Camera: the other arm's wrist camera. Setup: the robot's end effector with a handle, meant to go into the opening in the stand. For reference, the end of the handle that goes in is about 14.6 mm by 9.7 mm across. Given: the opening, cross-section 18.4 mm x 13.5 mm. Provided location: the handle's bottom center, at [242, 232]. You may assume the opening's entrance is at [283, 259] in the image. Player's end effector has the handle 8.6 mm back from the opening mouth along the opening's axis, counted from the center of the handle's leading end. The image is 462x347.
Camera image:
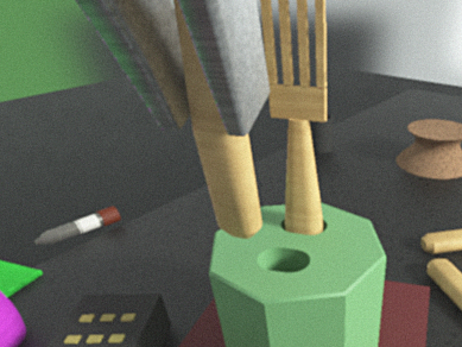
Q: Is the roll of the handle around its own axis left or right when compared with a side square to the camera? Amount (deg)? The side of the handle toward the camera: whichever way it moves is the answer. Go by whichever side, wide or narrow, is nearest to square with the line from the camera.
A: 31 deg left
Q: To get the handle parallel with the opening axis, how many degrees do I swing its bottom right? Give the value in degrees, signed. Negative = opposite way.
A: -1
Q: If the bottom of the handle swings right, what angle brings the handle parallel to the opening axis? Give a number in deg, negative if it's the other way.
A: -1
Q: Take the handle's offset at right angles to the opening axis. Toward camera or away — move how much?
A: 6.7 mm toward the camera.
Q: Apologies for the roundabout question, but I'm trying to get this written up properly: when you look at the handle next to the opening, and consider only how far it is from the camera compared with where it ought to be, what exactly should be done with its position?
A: Move it closer to the camera
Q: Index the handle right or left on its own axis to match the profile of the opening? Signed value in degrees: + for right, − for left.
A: 1
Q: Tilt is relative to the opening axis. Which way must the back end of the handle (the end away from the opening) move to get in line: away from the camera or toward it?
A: Away from the camera
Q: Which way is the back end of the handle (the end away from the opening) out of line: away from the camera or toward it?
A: Toward it
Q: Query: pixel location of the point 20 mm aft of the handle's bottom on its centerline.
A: [231, 183]
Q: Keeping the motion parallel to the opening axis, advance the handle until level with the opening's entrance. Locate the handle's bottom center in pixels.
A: [245, 252]
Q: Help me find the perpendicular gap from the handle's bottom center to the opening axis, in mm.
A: 14.3
